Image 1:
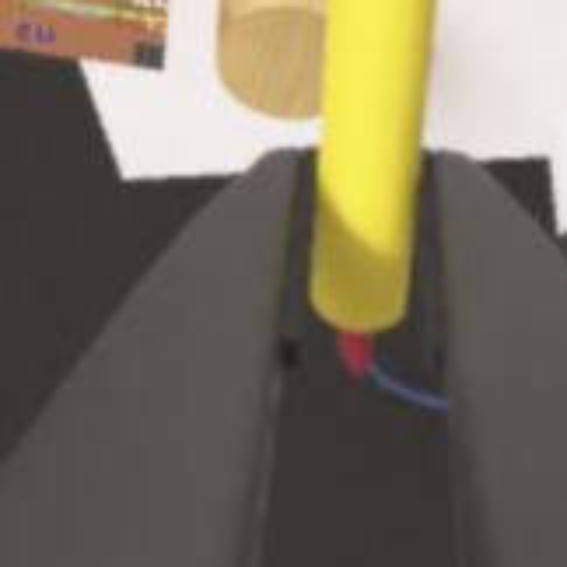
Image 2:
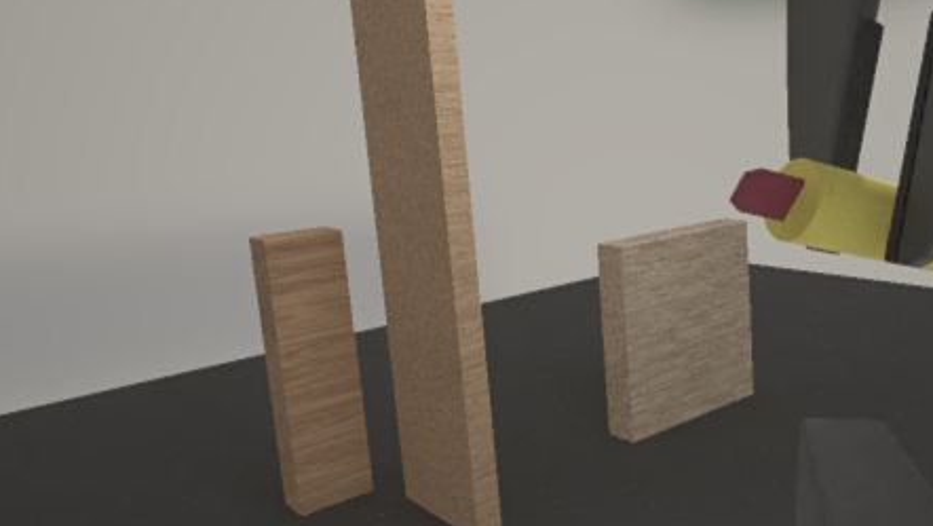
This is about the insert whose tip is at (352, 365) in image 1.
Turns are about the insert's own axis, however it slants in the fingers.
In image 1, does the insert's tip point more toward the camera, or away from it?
Away

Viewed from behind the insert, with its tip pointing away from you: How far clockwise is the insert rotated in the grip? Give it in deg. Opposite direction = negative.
-28

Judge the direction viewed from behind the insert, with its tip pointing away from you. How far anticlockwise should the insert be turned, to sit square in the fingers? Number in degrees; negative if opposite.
-28

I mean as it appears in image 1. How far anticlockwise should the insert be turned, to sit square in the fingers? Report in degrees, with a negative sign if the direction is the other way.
-28

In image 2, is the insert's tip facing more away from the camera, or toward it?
Toward

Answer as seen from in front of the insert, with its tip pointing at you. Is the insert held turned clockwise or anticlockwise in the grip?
Clockwise
